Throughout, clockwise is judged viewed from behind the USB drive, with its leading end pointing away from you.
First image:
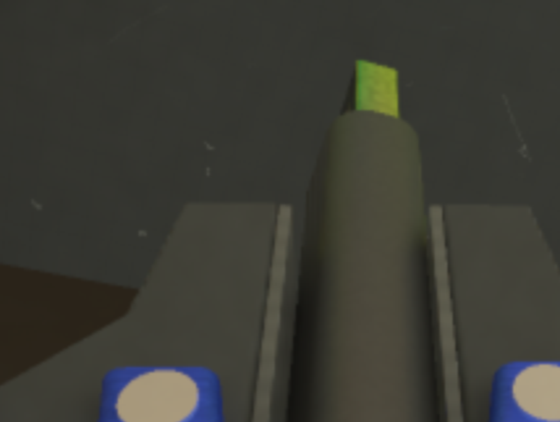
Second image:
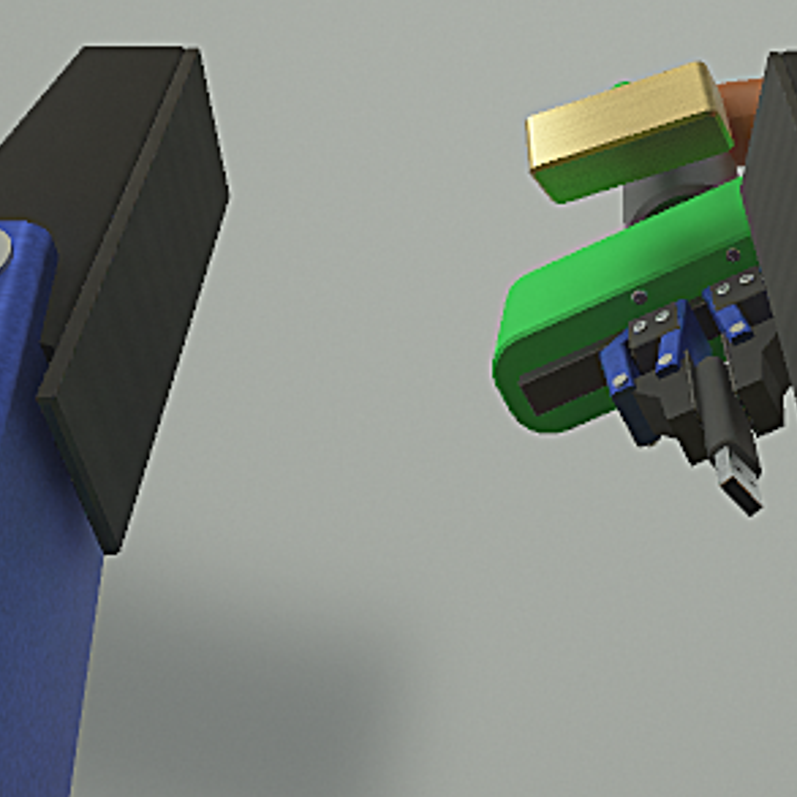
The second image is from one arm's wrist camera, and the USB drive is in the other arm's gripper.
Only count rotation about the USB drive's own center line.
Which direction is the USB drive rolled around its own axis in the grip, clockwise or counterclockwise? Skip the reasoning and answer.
Clockwise
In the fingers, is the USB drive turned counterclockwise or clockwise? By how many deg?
Clockwise, 15 deg
